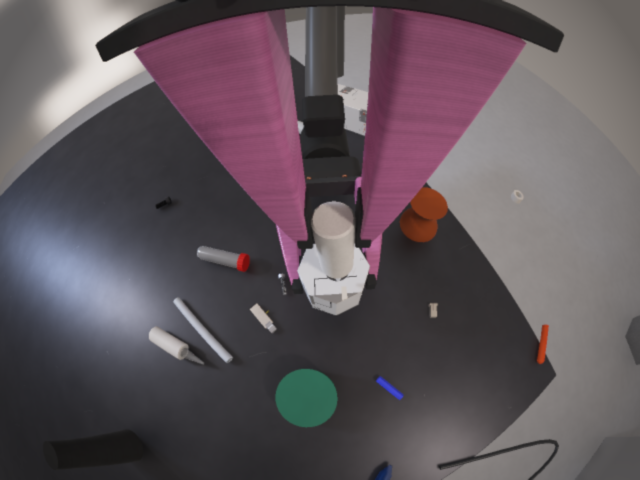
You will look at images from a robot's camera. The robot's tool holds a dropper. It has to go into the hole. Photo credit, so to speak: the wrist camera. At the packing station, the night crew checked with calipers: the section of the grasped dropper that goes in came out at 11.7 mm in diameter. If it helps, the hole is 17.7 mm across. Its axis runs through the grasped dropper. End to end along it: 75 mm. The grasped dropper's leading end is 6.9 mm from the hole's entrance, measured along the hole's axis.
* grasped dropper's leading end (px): x=338, y=279
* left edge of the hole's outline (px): x=324, y=269
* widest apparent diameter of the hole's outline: 25 px
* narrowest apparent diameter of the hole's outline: 22 px
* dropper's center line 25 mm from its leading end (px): x=337, y=265
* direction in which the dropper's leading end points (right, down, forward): [0.07, 0.49, 0.87]
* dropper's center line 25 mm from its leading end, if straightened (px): x=338, y=265
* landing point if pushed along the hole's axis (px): x=338, y=283
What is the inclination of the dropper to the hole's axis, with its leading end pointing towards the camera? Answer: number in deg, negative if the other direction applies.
0
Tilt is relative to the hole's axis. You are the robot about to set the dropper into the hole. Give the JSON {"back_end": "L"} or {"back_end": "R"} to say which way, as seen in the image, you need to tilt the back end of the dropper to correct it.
{"back_end": "R"}
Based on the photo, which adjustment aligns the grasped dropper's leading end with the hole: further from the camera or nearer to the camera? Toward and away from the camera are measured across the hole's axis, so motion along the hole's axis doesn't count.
further
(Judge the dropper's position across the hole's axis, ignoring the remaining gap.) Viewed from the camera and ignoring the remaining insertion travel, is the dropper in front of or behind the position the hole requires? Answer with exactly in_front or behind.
in_front
